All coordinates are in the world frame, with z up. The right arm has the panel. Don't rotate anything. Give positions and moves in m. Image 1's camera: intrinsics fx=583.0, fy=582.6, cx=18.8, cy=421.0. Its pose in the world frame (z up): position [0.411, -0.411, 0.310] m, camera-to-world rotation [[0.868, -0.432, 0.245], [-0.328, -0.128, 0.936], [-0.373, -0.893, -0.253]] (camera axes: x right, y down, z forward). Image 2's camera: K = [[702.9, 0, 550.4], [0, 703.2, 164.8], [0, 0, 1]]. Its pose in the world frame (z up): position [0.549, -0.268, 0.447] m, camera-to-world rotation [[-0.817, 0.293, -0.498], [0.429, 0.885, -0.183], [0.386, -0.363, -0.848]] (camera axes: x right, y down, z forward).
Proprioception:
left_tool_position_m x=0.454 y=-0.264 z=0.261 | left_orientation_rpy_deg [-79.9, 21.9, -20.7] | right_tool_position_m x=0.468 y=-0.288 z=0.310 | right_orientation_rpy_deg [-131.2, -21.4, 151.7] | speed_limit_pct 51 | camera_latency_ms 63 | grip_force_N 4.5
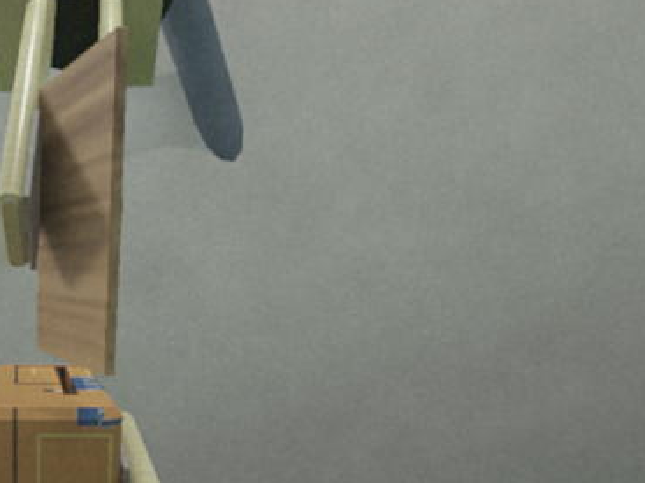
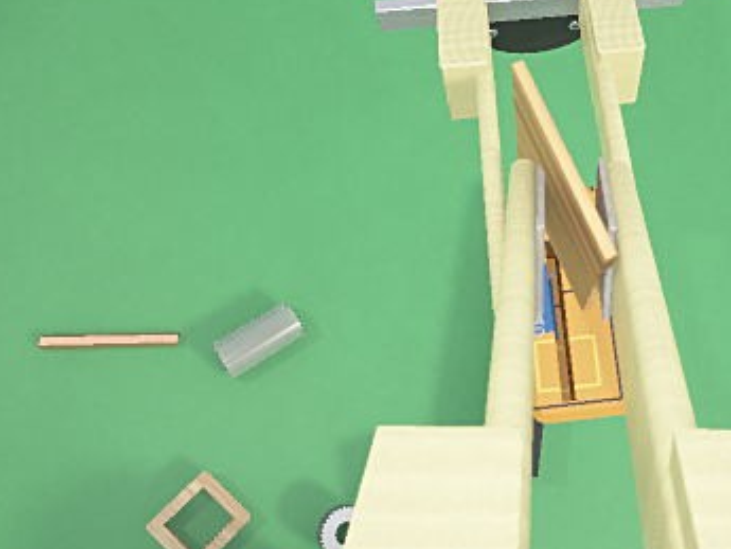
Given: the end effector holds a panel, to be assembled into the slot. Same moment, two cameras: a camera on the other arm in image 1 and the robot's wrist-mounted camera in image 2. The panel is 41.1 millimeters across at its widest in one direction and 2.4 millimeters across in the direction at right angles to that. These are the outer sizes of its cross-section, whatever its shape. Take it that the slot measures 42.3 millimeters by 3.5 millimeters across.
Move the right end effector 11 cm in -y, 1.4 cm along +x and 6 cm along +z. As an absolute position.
x=0.482 y=-0.398 z=0.370
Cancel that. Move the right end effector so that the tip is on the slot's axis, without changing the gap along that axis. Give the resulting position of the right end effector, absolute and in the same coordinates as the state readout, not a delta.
x=0.475 y=-0.270 z=0.309
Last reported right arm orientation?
[-131.2, -21.4, 151.7]
